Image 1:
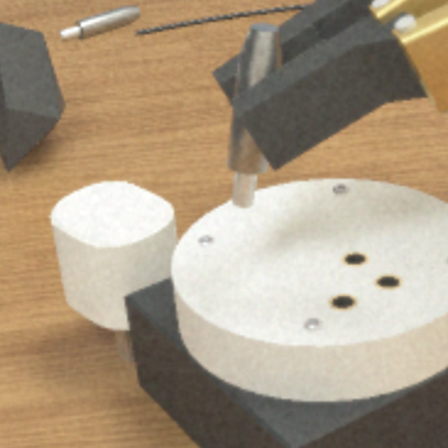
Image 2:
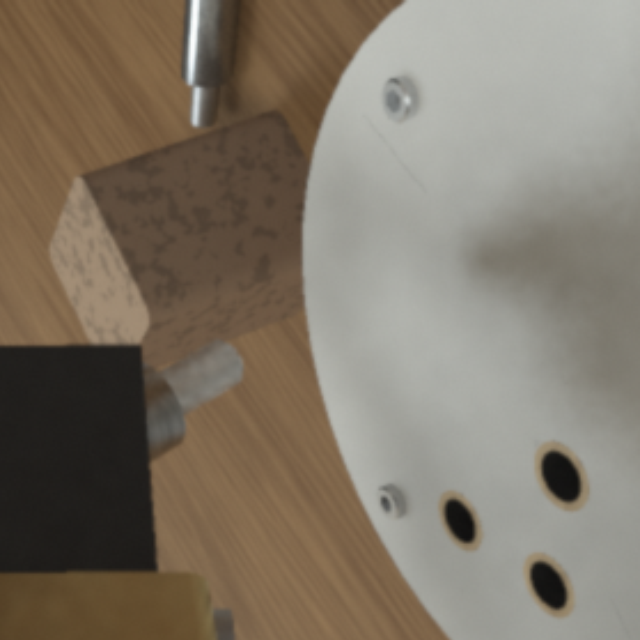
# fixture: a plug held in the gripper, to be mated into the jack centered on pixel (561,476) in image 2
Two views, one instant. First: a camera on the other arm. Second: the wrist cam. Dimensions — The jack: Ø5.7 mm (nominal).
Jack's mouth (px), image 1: (354, 259)
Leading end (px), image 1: (242, 205)
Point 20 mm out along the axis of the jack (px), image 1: (352, 192)
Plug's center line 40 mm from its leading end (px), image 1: (261, 54)
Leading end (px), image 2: (230, 359)
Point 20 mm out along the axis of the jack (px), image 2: (396, 547)
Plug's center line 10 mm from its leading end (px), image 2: (160, 400)
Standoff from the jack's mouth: 21.7 mm
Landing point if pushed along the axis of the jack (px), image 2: (396, 295)
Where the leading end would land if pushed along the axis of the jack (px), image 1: (248, 279)
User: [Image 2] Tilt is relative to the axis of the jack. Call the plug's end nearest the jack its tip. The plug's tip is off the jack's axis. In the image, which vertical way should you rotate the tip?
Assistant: Down
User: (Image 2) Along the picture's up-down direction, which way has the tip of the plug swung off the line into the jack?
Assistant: Upward
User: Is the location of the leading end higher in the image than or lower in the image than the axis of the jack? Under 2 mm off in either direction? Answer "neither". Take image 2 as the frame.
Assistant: Higher
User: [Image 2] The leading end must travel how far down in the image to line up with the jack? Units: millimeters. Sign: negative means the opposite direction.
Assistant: +24.5
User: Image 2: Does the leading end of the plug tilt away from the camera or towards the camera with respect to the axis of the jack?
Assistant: Away
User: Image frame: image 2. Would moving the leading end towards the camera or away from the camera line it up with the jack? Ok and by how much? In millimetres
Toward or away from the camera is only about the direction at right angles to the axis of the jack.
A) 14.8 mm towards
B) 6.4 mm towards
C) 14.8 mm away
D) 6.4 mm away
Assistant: A
